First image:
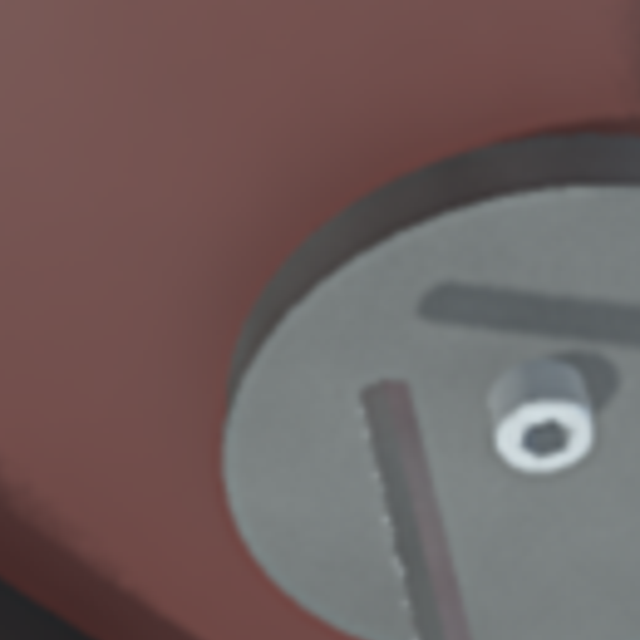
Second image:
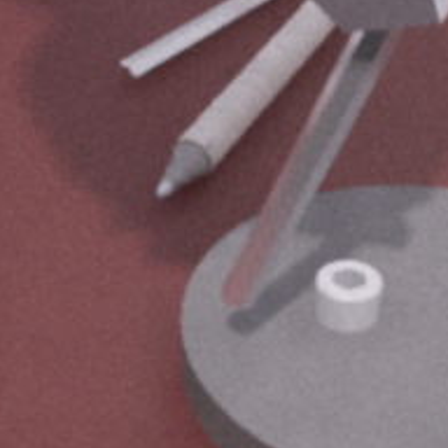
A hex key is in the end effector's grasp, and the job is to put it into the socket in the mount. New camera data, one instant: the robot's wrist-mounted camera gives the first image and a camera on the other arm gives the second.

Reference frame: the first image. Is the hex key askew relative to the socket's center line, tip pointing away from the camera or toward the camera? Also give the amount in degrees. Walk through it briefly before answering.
Tip at [383, 390]
20 mm back along its center line: [430, 584]
If it were straight, that would be at [398, 550]
The difference has a component of 50.9 px away from the camera
At about 7.35 px/mm, that's 50.9 / 7.35 = 6.9 mm
Its tail end leans asin(6.9 / 20) = 20° that way, so its tip points toward the camera
So: Toward, 20°
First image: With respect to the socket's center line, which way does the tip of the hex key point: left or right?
Left
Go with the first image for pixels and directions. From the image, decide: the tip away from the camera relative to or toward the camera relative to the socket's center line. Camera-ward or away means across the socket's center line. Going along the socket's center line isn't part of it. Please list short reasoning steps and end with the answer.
The first image: tip at [383, 390], socket at [546, 438]
The second image: tip at [236, 299], socket at [349, 279]
Let g be the gap along the axis, d the offset away from the first image's camera, and s the offset to the right in the first image
s ≈ -15.2 mm
In the first image it looks -7.5 mm out along the axis: 0.72 g + 0.69 d + 0.05 s = -7.5
In the second image it looks -16.3 mm across the axis (right is positive): 0.98 d + 0.19 s = -16.3
Solving: g = 3.8 mm, d = -13.7 mm
So: Toward
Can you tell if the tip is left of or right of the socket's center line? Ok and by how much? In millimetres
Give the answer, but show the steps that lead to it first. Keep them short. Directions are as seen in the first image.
Tip at [383, 390], socket at [546, 438]
Gap along the axis ≈ 3.7 mm
Pushed straight in, it lands at [381, 363]
Its miss has a component of 152.1 px left
Scale that way ≈ 10.0 px/mm
Offset = 152.1 / 10.0 = 15.2 mm
So: Left, 15.2 mm
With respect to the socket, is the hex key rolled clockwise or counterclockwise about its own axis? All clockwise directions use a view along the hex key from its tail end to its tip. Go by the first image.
Counterclockwise
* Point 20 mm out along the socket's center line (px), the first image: [576, 588]
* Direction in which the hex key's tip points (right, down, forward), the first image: [-0.25, -0.86, 0.45]
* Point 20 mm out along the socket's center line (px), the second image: [361, 169]
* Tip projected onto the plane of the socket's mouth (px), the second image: [235, 318]
